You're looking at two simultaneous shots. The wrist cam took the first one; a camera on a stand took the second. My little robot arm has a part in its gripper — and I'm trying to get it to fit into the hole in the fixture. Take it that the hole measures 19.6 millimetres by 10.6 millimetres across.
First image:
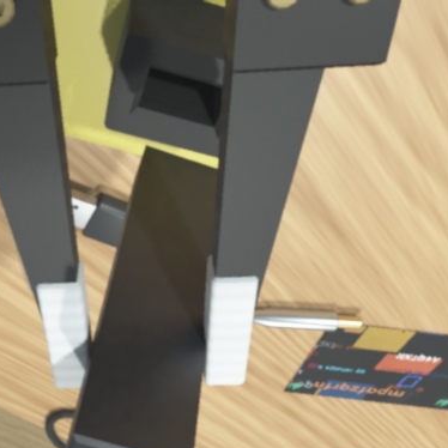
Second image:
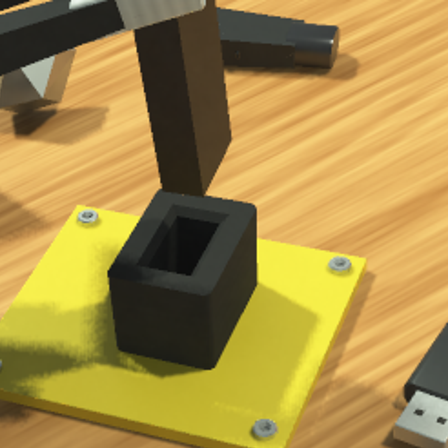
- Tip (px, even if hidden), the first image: [179, 172]
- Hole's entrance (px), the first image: [183, 103]
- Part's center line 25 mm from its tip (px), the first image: [164, 250]
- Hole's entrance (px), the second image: [183, 239]
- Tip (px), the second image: [197, 168]
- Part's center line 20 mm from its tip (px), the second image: [186, 90]
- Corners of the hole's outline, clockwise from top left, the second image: [176, 209], [219, 217], [190, 270], [145, 261]
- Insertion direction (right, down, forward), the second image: [0.07, 0.62, 0.78]
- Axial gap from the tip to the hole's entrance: 19.2 mm
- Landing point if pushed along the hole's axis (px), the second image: [201, 239]
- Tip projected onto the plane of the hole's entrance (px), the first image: [181, 119]
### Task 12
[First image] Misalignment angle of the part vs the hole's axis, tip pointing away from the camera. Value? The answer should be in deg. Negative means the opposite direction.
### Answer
+4
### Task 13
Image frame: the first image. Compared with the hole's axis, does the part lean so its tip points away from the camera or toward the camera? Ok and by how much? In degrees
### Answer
Away, 4 degrees
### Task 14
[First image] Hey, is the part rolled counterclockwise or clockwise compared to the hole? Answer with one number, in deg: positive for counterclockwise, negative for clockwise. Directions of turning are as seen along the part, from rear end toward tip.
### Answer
0
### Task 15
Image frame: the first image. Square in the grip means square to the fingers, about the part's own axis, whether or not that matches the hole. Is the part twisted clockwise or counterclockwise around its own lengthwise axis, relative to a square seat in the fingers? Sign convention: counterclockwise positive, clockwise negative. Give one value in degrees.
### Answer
-17
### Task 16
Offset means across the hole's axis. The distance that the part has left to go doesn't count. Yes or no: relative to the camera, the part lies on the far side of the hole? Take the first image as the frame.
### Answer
Yes
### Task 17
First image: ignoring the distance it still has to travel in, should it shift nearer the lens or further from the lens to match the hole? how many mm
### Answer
nearer the lens, 4.3 mm
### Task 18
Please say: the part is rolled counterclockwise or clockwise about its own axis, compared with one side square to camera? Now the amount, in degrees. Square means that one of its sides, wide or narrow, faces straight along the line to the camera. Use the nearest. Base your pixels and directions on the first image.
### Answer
Clockwise, 10 degrees
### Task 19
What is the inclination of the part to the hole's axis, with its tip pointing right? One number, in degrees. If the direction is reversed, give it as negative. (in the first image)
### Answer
+5
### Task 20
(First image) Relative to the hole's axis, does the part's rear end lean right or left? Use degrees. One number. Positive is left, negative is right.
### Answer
+5
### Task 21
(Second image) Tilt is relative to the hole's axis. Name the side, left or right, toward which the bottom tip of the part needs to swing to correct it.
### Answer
left
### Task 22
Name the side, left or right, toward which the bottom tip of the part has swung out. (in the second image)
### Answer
right
